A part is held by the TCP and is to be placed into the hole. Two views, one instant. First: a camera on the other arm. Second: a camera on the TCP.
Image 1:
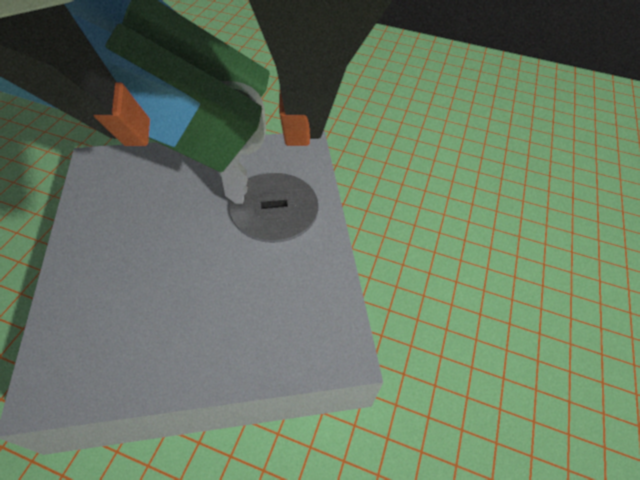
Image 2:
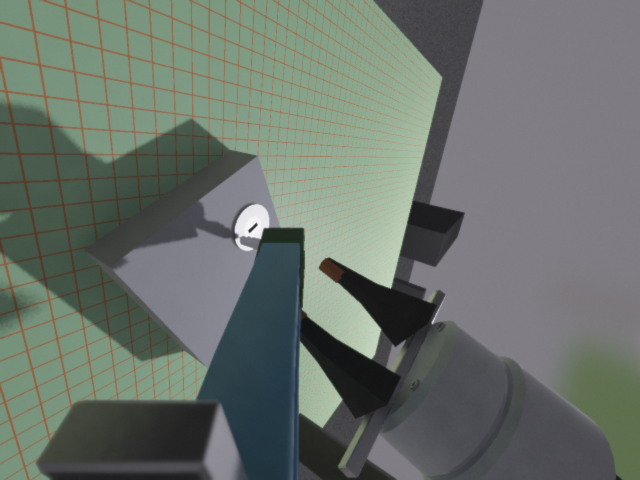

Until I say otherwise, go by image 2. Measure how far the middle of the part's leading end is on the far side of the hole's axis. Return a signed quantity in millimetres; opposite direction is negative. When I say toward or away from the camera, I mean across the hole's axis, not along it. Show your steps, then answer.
Image 2: tip at (241, 238), hole at (252, 227)
Image 1: tip at (239, 200), hole at (274, 204)
Let g be the gap along the axis, d the offset away from image 2's camera, and s the offset downward in image 2
s ≈ 8.1 mm
In image 2 it looks -3.9 mm out along the axis: 0.76 g + 0.65 d - 0.02 s = -3.9
In image 1 it looks 1.9 mm out along the axis: 0.65 g - 0.61 d - 0.44 s = 1.9
Solving: g = 1.4 mm, d = -7.4 mm
Final answer: -7.4

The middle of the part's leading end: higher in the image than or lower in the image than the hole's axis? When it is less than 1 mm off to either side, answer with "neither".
Lower

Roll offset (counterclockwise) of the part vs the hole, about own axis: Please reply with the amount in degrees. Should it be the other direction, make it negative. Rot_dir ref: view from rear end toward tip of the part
-12
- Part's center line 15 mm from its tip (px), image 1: (233, 163)
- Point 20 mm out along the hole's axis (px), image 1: (270, 158)
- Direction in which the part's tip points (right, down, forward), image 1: [-0.02, 0.66, 0.75]
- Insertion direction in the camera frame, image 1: [-0.04, 0.59, 0.81]
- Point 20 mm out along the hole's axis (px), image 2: (278, 237)
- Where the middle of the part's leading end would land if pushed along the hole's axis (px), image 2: (239, 237)
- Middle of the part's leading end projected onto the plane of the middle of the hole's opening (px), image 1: (240, 203)
